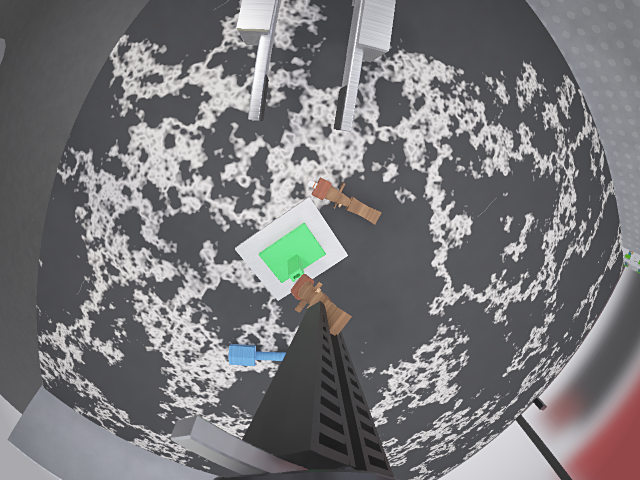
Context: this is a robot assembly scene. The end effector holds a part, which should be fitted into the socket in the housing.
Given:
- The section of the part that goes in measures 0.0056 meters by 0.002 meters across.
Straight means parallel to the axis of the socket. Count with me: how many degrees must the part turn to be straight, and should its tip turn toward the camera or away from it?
7 degrees, toward the camera.

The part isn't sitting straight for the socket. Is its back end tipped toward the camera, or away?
Toward

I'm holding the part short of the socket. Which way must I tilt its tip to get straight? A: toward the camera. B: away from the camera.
A

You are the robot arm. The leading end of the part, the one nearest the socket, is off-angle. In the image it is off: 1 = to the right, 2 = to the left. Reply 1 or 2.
2

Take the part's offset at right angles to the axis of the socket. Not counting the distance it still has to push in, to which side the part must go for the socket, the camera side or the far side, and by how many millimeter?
To the far side, 2.3 mm.

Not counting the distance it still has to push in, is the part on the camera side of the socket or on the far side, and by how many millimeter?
On the camera side, 2.3 mm.

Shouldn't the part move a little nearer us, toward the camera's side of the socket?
No
